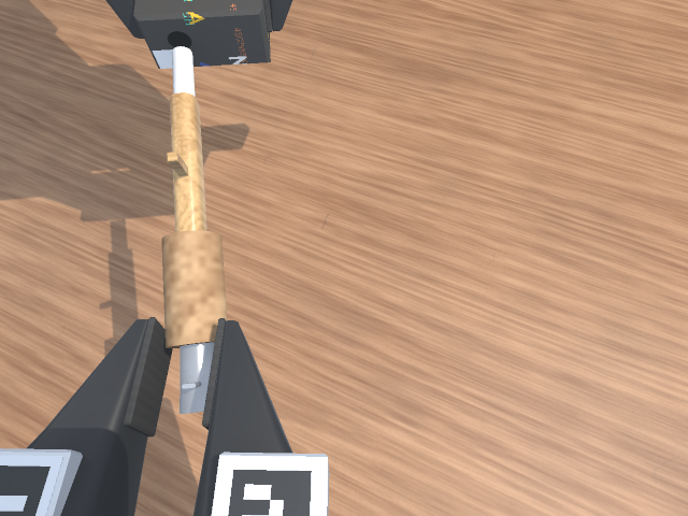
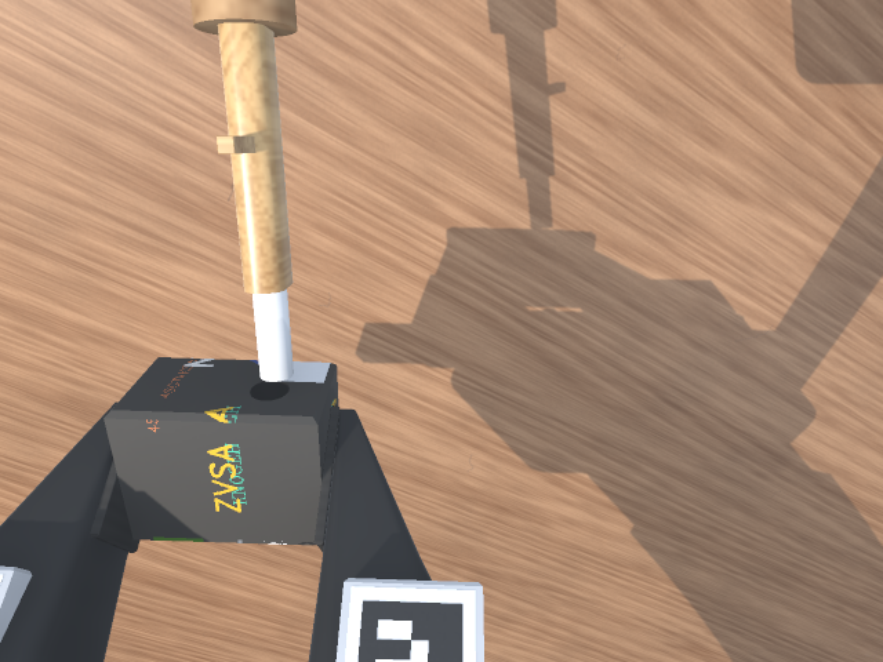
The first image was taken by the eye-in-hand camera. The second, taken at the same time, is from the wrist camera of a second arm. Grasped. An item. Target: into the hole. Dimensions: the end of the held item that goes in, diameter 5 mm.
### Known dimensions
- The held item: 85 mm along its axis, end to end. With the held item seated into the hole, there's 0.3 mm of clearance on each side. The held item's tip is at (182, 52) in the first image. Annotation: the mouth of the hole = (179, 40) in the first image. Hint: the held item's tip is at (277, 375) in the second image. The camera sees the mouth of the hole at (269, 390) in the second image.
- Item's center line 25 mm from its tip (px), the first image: (187, 144)
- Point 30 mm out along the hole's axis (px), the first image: (173, 143)
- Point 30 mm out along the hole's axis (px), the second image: (249, 187)
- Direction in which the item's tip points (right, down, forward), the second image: [0.01, 0.96, 0.27]
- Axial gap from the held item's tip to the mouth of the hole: 0.5 mm
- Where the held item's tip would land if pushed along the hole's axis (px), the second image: (277, 378)
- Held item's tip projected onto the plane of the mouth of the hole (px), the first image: (182, 51)
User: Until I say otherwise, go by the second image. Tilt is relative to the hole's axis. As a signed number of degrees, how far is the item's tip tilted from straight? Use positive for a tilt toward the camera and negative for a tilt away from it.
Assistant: +9°
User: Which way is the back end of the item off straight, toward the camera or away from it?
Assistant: Away from the camera, by 9°.
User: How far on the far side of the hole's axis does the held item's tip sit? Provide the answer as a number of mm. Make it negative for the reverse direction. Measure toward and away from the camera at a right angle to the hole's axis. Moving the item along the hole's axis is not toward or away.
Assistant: +3.0
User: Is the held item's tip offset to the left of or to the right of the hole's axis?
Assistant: Right
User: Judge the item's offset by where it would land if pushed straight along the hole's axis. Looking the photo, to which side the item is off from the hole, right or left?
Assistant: Right
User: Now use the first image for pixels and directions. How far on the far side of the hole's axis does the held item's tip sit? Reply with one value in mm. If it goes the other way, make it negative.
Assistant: +3.1
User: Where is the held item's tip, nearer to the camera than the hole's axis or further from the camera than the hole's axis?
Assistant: Further
